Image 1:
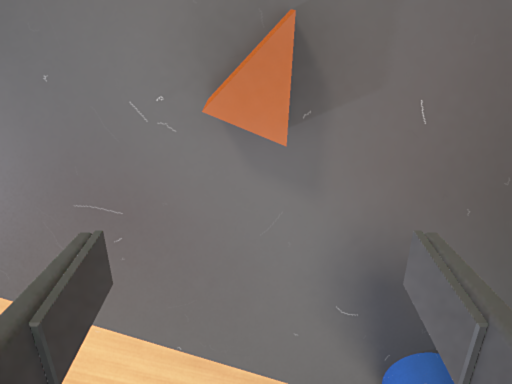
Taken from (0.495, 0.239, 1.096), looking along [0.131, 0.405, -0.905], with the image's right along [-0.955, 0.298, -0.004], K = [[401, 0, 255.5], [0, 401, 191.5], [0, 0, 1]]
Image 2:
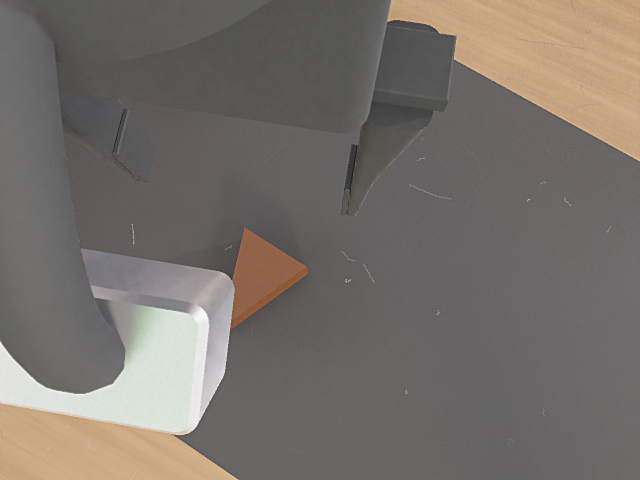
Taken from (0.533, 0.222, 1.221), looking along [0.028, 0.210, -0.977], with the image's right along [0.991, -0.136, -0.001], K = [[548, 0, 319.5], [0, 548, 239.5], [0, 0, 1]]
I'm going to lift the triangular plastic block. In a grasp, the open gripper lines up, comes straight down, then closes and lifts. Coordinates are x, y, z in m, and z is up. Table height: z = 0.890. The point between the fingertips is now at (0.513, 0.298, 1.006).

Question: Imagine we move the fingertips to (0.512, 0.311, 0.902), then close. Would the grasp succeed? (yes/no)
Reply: no

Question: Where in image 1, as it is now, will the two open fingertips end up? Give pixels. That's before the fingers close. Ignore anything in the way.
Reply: (189, 162) and (344, 162)

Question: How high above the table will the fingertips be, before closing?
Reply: 0.012 m
